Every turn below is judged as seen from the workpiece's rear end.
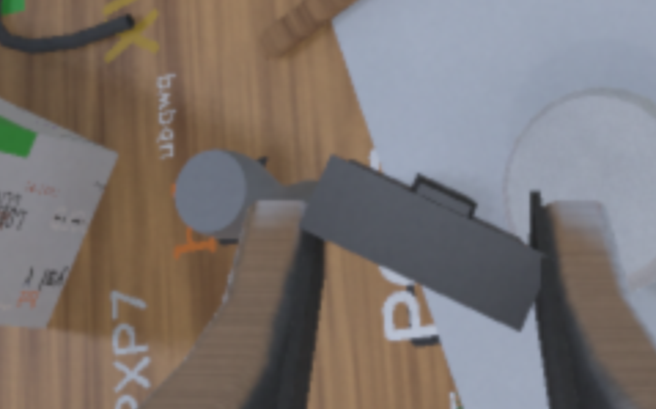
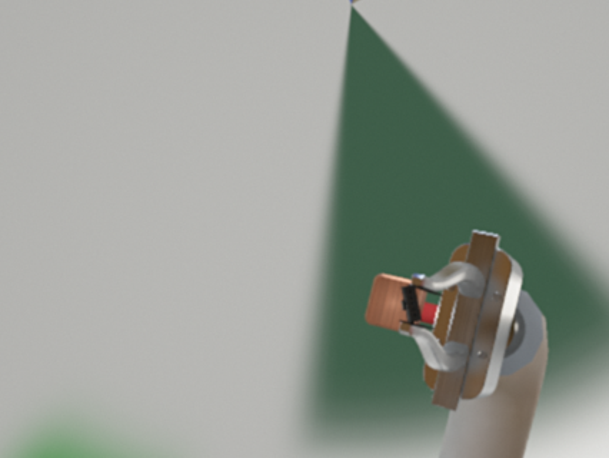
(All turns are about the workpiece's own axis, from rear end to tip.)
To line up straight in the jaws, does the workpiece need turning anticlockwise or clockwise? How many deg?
anticlockwise, 24.7°
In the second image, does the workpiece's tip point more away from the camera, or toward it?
toward
